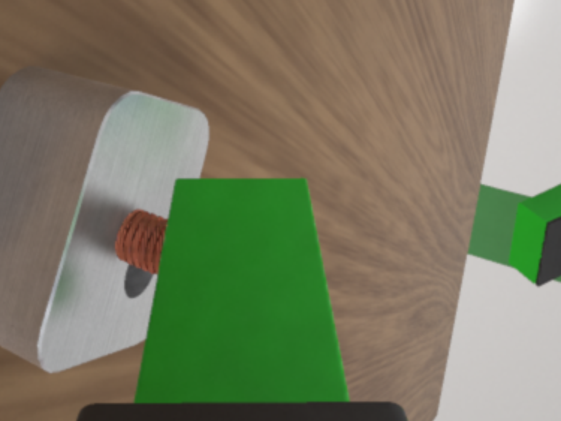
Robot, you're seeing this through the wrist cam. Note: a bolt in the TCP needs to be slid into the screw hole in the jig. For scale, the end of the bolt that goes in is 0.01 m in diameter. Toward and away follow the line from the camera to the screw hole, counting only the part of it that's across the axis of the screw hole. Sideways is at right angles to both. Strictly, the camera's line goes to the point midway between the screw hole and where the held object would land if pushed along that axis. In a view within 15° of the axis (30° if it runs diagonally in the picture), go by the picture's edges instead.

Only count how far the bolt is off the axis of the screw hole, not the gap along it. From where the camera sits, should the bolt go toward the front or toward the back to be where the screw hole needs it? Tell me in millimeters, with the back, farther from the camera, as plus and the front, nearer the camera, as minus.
+10 mm
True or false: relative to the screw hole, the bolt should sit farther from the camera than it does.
True
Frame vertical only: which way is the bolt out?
Toward the top
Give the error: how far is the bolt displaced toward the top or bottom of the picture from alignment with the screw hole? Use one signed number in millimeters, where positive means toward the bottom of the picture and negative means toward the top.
-5 mm
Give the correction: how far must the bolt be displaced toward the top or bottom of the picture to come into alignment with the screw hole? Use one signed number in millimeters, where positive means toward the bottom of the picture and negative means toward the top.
+5 mm
